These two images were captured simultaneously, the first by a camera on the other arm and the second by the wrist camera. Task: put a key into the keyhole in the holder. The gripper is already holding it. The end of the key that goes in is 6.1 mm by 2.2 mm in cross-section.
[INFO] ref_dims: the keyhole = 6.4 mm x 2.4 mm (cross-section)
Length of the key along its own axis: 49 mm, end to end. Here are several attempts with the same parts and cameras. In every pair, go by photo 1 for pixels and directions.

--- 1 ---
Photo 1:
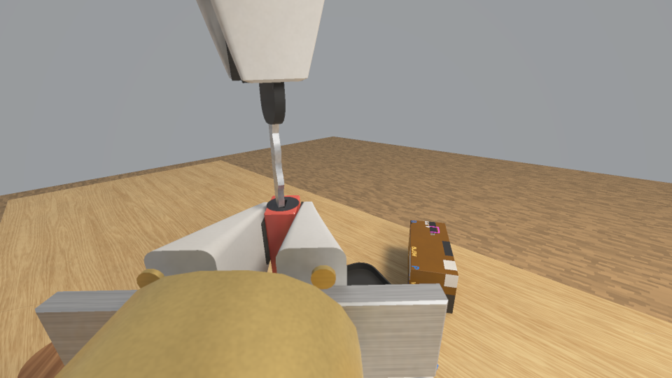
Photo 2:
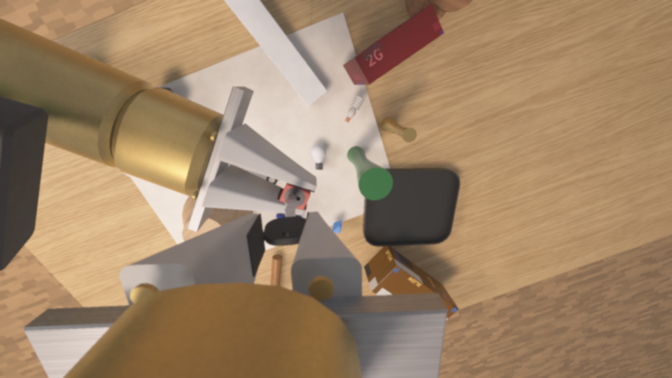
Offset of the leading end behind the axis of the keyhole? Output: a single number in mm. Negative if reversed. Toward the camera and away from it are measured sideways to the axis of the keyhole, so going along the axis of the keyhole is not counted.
-2.3
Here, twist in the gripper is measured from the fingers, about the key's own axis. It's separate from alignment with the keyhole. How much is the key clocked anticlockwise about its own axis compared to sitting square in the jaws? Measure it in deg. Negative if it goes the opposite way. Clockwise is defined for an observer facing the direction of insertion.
0
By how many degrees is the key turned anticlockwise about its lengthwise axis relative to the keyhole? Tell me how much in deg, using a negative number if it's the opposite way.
26
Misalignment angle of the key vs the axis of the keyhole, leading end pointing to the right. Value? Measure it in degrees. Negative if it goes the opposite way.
-1
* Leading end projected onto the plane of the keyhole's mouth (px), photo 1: [281, 206]
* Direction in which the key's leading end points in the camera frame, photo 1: [0.01, 0.95, 0.32]
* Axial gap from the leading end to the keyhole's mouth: 0.3 mm

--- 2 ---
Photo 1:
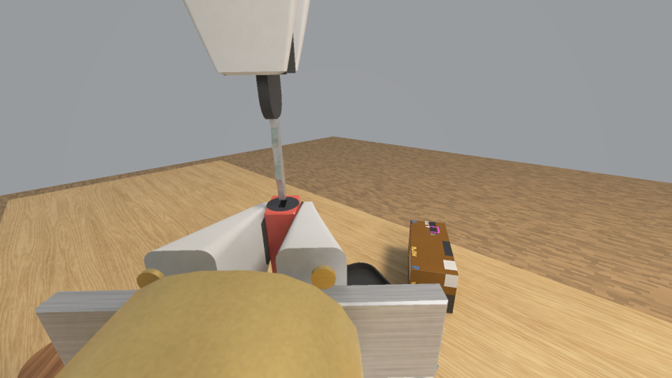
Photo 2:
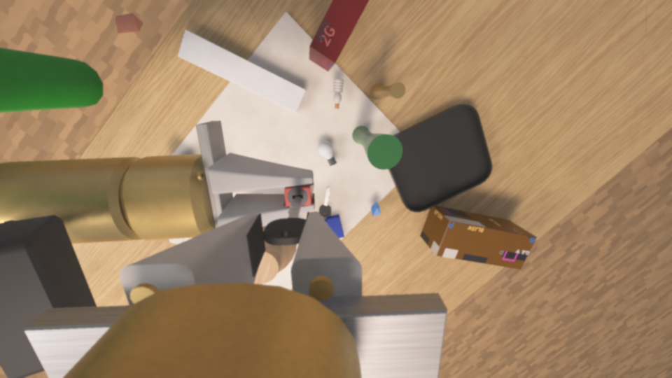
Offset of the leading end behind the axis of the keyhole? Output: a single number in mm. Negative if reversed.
0.0
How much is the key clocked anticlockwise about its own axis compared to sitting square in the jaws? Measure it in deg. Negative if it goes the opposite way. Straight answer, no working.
0
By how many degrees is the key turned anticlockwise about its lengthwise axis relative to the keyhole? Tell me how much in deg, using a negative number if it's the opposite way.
0
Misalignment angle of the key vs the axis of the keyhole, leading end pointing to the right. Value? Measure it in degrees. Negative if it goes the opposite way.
0
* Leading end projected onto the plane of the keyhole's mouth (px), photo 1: [282, 203]
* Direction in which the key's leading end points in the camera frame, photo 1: [0.02, 0.91, 0.41]
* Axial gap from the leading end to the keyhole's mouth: 2.1 mm
